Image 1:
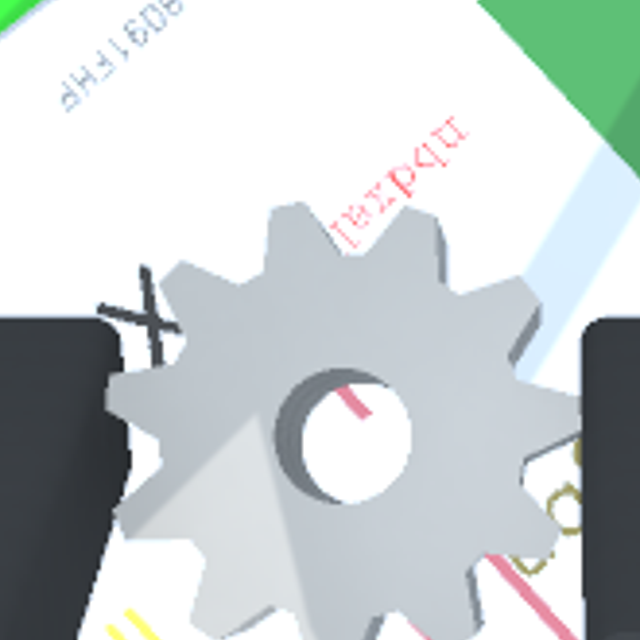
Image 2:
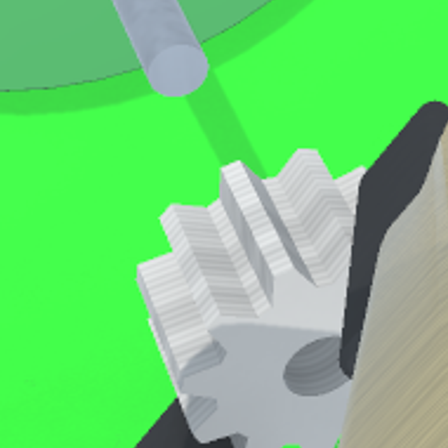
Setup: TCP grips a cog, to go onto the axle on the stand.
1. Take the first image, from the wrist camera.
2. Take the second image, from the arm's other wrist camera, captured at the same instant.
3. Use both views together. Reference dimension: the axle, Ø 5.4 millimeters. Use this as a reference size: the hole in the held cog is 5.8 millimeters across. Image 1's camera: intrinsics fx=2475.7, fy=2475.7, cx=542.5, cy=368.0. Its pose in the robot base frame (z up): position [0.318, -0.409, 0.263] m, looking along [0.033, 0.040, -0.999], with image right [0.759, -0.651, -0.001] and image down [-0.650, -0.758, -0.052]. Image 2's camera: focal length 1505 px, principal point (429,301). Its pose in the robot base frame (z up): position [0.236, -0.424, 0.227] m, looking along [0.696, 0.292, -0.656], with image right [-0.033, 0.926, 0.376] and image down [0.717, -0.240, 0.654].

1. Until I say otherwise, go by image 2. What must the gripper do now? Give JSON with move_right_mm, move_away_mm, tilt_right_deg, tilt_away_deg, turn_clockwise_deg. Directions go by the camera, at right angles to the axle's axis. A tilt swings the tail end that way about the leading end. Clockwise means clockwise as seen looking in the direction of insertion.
{"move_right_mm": 0.0, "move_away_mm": 0.2, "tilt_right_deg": 0, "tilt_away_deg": 0, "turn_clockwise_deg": 0}
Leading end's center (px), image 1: (363,444)
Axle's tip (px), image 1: (398,451)
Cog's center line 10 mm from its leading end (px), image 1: (345,437)
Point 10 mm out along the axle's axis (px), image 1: (387,448)
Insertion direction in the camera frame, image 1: [0.00, 0.05, 1.00]
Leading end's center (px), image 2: (269,258)
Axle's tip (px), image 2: (178,71)
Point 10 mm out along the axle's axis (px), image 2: (210,138)
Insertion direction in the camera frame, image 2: [-0.38, -0.65, 0.66]
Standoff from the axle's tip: 25.8 mm
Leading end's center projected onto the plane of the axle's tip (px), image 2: (178,69)
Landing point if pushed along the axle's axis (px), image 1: (396,453)
